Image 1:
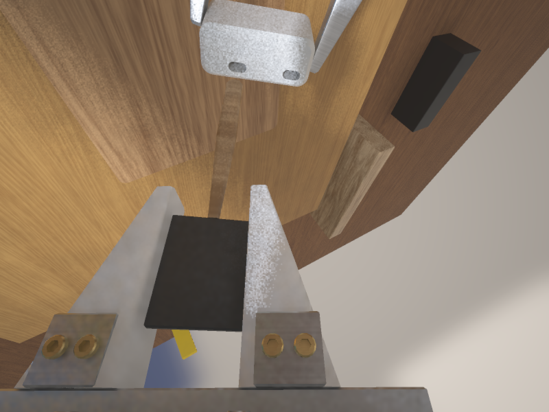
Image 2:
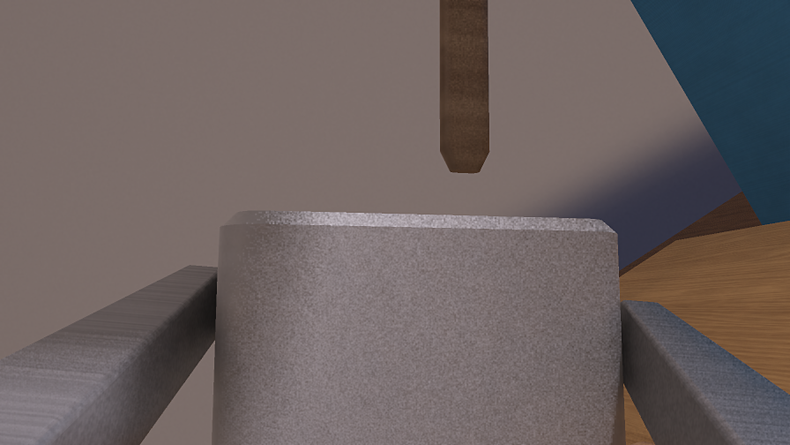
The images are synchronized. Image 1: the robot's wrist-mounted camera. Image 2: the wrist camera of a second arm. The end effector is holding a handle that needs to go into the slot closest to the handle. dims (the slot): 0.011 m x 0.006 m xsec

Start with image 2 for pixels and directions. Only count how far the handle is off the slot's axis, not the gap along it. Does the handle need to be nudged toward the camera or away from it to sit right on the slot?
Toward it
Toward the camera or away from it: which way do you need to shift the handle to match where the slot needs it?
Toward
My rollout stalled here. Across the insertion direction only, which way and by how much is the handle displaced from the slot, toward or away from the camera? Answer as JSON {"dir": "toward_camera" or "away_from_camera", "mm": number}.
{"dir": "away_from_camera", "mm": 2.6}
